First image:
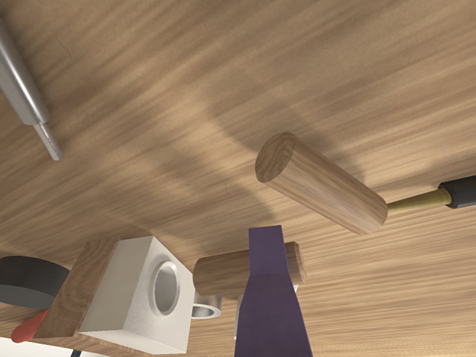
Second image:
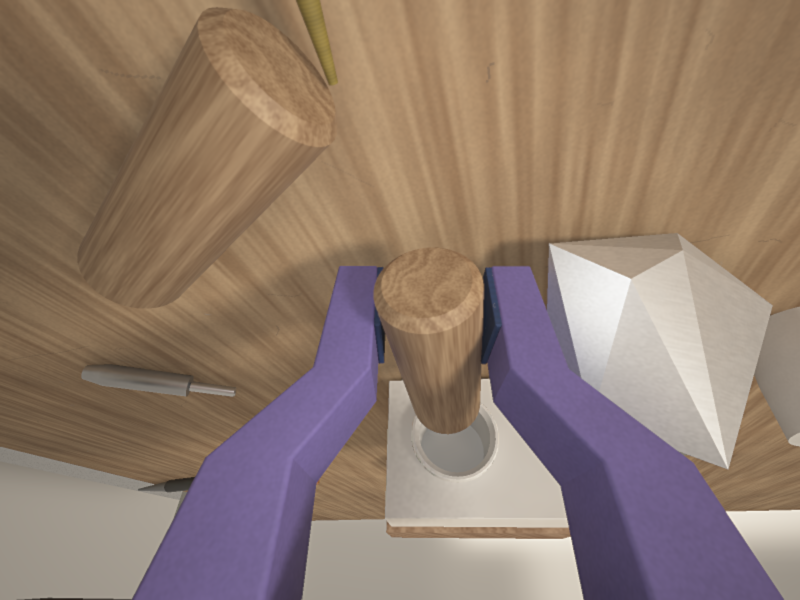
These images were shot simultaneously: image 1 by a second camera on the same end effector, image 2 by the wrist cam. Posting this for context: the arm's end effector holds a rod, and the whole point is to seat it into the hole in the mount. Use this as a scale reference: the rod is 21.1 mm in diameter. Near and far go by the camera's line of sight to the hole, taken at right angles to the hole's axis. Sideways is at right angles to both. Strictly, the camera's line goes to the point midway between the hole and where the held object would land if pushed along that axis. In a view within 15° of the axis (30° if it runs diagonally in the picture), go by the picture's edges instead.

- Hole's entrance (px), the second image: (454, 432)
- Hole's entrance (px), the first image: (168, 287)
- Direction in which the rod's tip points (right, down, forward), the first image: [-0.93, 0.25, 0.25]
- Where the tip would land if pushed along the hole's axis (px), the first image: (167, 280)
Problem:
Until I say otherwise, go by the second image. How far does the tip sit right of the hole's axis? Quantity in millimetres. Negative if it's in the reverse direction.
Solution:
-3.9
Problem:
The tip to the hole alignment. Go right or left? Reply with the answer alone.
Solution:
Right
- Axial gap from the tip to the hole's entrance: 21.6 mm
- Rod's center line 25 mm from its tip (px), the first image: (239, 270)
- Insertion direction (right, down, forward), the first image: [-0.96, 0.19, 0.19]
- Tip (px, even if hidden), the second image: (446, 402)
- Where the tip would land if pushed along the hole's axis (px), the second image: (444, 424)
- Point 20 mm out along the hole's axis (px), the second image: (457, 413)
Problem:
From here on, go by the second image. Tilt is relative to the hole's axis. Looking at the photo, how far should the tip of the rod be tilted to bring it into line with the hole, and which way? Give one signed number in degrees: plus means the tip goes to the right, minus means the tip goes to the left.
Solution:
-5°
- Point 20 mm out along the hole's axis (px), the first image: (198, 284)
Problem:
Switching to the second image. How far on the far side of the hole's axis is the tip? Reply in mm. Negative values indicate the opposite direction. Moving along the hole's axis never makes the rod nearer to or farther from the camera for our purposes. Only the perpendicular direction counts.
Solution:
2.2
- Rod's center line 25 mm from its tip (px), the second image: (440, 366)
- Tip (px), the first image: (199, 276)
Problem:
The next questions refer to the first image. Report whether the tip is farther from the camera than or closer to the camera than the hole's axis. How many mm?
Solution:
2.0 mm closer
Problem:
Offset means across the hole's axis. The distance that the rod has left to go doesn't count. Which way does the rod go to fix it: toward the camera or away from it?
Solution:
Away from the camera, 2.0 mm.
